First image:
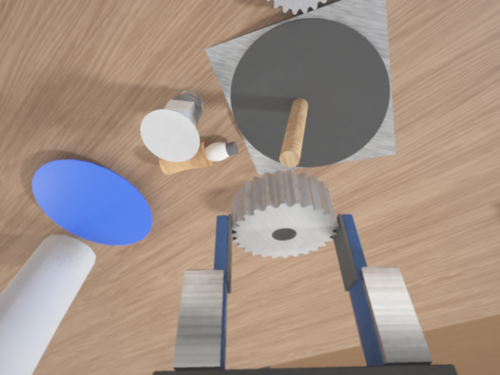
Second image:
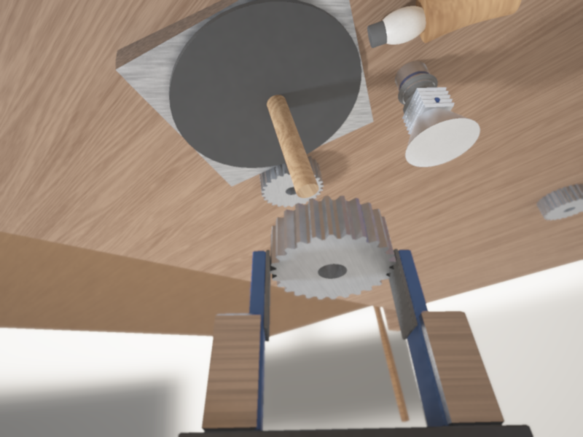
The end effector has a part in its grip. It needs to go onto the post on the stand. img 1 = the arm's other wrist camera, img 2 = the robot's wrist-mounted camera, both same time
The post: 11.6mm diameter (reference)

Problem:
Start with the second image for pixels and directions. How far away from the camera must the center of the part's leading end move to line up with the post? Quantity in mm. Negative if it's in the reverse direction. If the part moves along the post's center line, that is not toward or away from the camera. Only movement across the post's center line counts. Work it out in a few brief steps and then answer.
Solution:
The second image: leading end at (328, 234), post at (307, 191)
The first image: leading end at (280, 202), post at (289, 159)
Let g be the gap along the axis, d the offset away from the second image's camera, and s the offset to the right in the second image
s ≈ 2.1 mm
In the second image it looks 21.2 mm out along the axis: 0.83 g + 0.55 d = 21.2
In the first image it looks 22.9 mm out along the axis: 0.6 g - 0.76 d + 0.25 s = 22.9
Solving: g = 29.6 mm, d = -6.1 mm
Answer: +6.1
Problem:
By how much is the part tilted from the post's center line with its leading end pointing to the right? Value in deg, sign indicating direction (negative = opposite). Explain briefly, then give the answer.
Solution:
Leading end at (328, 234)
10 mm back along its center line: (330, 253)
If it were straight, that would be at (335, 254)
The difference has a component of 4.5 px to the left
At about 2.35 px/mm, that's 4.5 / 2.35 = 1.9 mm
Its rear end leans asin(1.9 / 10) = 11° that way, so its leading end points to the right
Answer: +11
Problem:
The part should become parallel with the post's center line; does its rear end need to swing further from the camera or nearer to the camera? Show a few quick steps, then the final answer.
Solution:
If it were straight, the part would be seen about 65° from end-on
It's seen about 54° from end-on
Its rear end leans 65 - 54 = 11° nearer to the camera, so its leading end points further from the camera
Answer: further
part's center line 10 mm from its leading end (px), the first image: (282, 219)
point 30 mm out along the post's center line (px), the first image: (282, 194)
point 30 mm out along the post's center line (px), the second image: (326, 242)
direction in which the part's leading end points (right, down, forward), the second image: [-0.02, -0.77, 0.63]
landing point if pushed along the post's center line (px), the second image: (309, 183)
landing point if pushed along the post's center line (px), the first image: (287, 168)
